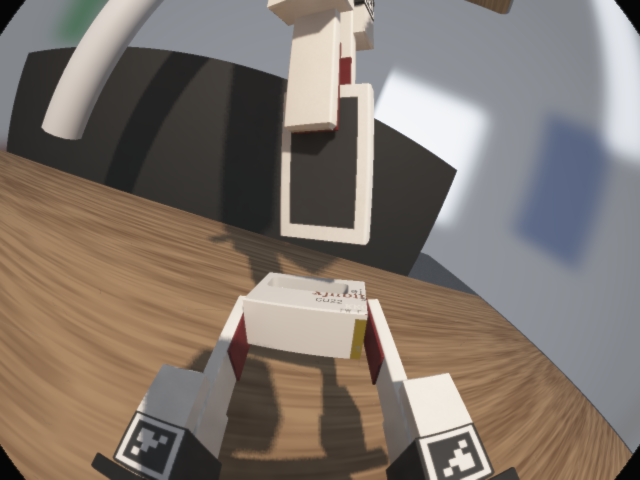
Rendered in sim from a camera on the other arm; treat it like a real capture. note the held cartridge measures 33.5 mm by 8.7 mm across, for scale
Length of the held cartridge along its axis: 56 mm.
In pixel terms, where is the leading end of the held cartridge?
(323, 237)
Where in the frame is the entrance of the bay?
(308, 285)
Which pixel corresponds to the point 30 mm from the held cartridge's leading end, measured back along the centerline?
(326, 157)
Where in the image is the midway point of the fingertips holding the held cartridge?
(321, 135)
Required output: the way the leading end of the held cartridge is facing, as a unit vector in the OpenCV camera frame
[-0.03, 0.97, 0.22]
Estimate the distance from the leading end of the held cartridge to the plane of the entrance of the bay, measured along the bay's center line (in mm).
25 mm
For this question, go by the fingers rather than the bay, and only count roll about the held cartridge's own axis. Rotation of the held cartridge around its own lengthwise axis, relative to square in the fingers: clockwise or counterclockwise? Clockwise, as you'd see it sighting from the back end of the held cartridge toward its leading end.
Counterclockwise
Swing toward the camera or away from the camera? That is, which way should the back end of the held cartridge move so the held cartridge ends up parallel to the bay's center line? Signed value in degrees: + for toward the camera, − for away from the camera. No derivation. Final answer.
0
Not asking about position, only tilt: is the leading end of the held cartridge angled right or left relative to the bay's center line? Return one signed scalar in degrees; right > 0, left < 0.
1
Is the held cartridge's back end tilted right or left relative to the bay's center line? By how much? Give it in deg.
Left, 1 degree
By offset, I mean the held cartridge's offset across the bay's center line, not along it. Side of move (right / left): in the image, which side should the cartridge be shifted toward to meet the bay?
Left
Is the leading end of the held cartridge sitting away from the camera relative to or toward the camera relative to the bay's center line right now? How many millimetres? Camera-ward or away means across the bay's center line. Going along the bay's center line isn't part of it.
Toward, 11 mm
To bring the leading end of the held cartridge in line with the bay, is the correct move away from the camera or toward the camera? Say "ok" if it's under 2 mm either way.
Away
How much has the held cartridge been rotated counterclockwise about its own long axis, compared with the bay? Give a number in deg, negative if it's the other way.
-12
